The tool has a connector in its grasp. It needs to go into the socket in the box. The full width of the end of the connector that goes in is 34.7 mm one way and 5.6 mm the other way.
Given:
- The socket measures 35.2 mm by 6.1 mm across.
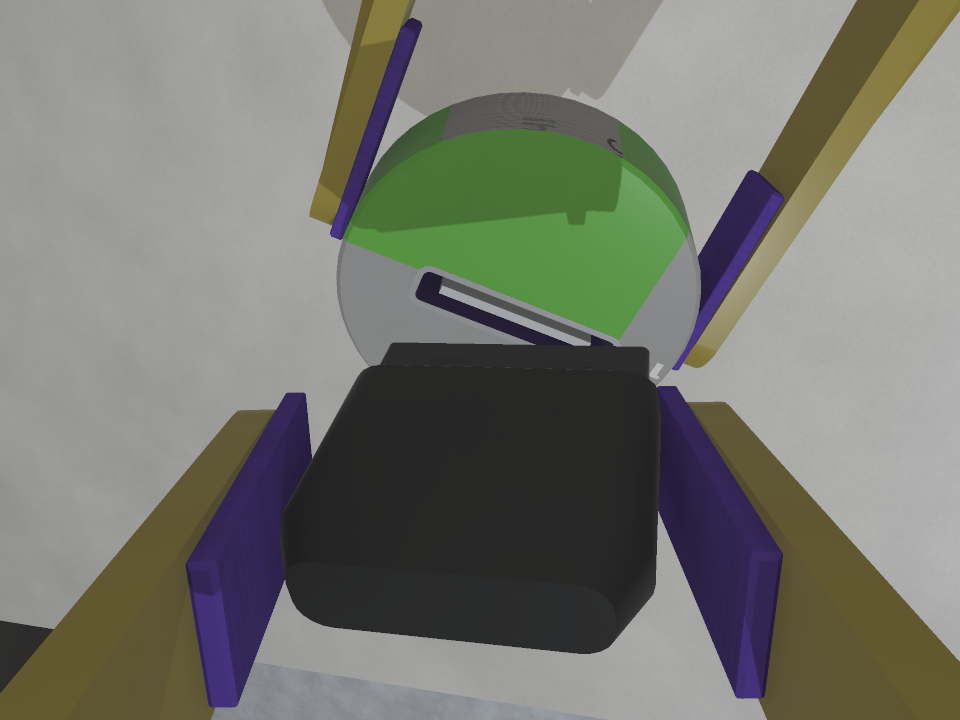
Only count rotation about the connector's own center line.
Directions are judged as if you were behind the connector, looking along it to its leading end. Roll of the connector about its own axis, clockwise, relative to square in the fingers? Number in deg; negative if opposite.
-6
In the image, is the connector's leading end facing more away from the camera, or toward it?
Away
